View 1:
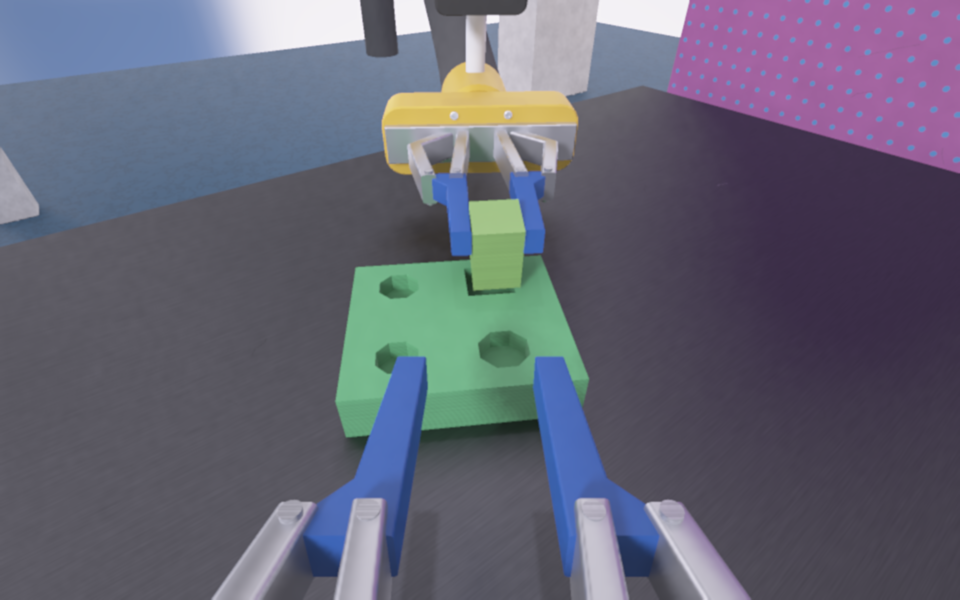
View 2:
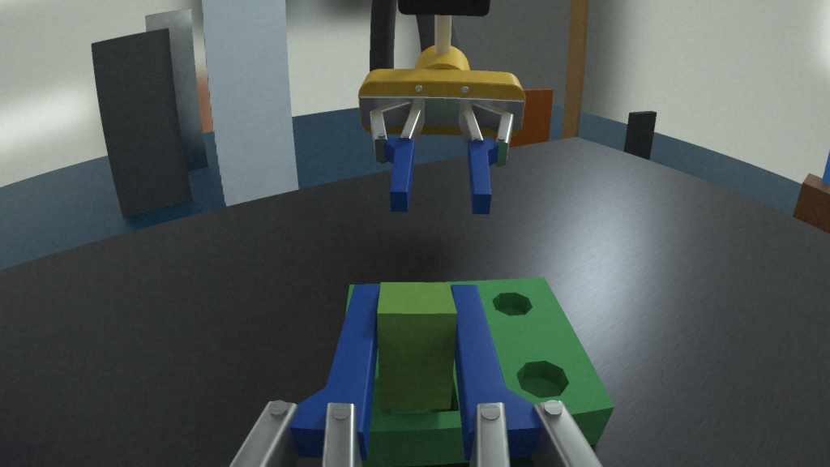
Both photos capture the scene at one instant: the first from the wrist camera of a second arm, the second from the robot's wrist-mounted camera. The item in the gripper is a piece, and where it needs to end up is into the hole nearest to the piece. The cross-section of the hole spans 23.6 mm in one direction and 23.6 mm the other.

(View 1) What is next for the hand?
Tilt the piece's top 10.3 degrees further from the camera, pivoting on its tip. Shift the piece 3 mm to the left and 3 mm nearer to the camera. Then guide it straight in.

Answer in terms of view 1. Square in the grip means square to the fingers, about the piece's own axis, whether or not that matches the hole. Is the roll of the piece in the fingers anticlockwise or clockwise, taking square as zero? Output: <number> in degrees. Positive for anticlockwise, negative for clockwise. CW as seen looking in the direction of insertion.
1.5

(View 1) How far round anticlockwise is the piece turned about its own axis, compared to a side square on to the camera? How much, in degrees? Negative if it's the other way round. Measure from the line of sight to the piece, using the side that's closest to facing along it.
7.4
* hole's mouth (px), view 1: (488, 280)
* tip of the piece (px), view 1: (494, 271)
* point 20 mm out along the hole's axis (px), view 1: (489, 247)
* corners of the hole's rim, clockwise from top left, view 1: (463, 268), (507, 265), (515, 292), (468, 296)
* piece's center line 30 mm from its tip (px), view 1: (495, 226)
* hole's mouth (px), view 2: (422, 388)
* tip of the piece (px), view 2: (414, 388)
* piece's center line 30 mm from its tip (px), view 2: (415, 314)
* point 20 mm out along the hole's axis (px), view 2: (423, 348)
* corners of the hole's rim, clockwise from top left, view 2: (389, 366), (451, 364), (459, 410), (390, 414)
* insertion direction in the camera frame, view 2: [0.00, 0.89, 0.45]
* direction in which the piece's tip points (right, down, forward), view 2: [-0.02, 0.96, 0.28]
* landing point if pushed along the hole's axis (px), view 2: (414, 394)
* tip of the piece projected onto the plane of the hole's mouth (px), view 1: (494, 276)
